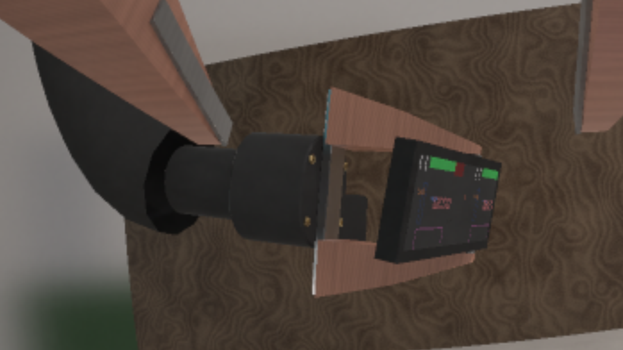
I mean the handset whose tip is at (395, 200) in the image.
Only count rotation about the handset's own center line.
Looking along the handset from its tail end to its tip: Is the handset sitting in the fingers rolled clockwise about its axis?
no

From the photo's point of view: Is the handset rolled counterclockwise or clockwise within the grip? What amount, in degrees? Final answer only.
clockwise, 7°

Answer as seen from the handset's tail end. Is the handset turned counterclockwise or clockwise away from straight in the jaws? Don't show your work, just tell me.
counterclockwise

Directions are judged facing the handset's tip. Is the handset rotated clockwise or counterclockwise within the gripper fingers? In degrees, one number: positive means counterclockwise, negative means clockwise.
-7
